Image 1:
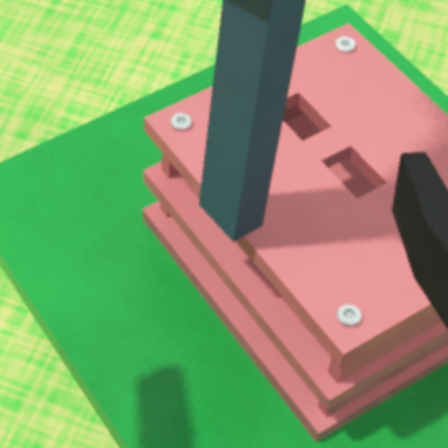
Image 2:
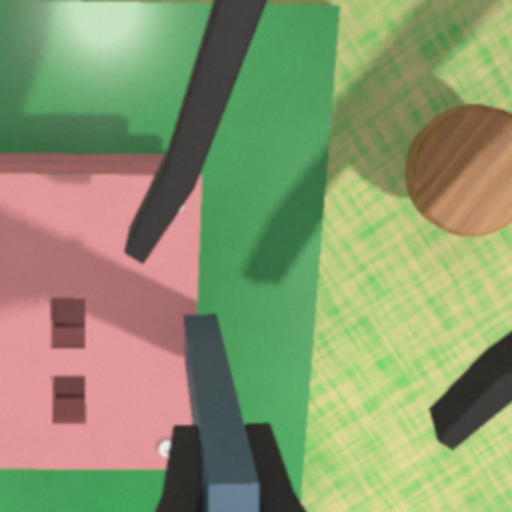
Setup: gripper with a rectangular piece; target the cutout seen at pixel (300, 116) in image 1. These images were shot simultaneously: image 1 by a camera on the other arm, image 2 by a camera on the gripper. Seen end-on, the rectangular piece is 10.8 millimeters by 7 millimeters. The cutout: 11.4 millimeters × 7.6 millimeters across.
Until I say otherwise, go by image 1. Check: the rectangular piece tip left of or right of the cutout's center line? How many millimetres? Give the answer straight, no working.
left, 10.6 mm

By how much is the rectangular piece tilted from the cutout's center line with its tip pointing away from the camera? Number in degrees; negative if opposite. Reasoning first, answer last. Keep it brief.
If it were straight, the rectangular piece would be seen about 37° from end-on
It's seen about 39° from end-on
Its back end leans 39 - 37 = 2° farther from the camera, so its tip points closer to the camera
So: -2

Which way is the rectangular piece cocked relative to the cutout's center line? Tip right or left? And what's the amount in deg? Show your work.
Tip at (230, 215)
50 mm back along its center line: (261, 15)
If it were straight, that would be at (254, 20)
The difference has a component of 5.6 px right
At about 6.51 px/mm, that's 5.6 / 6.51 = 0.9 mm
Its back end leans asin(0.9 / 50) = 1° that way, so its tip points left
So: left, 1°

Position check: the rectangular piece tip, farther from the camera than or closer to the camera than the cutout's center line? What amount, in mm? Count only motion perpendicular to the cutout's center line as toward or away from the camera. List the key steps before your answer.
Image 1: tip at (230, 215), cutout at (300, 116)
Image 2: tip at (200, 338), cutout at (68, 399)
Let g be the gap along the axis, d the offset away from image 1's camera, and s the offset to the right in image 1
s ≈ -10.6 mm
In image 1 it looks -20.7 mm out along the axis: 0.68 g + 0.73 d + 0.02 s = -20.7
In image 2 it looks 27.1 mm across the axis (right is positive): -0.61 d - 0.79 s = 27.1
Solving: g = 2.8 mm, d = -30.7 mm
So: closer, 30.7 mm

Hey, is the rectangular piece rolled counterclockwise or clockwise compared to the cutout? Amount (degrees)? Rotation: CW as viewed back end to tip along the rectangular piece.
counterclockwise, 3°

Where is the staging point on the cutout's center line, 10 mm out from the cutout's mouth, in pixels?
(306, 82)

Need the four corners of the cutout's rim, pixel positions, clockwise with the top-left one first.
(269, 106), (298, 92), (332, 126), (302, 141)

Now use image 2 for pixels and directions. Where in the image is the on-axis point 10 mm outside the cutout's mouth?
(67, 415)

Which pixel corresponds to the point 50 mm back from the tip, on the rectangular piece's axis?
(215, 420)

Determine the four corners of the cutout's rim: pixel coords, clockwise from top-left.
(51, 375), (85, 375), (85, 423), (52, 423)

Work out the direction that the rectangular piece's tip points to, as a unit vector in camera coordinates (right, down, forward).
[0.00, -0.39, 0.92]

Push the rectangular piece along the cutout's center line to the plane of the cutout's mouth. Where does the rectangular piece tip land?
(199, 334)

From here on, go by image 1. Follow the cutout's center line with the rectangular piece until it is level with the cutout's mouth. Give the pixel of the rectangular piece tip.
(229, 224)

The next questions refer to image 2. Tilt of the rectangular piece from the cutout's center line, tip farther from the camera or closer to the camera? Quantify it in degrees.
0°

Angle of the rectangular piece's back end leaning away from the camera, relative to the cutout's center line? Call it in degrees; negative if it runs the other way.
0

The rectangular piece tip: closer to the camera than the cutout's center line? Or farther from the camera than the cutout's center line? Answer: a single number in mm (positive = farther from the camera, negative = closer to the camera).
-12.5

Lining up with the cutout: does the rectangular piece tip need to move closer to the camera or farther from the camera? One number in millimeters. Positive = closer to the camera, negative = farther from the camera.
-12.5

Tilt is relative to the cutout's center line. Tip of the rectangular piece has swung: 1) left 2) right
2

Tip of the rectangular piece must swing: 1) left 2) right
1
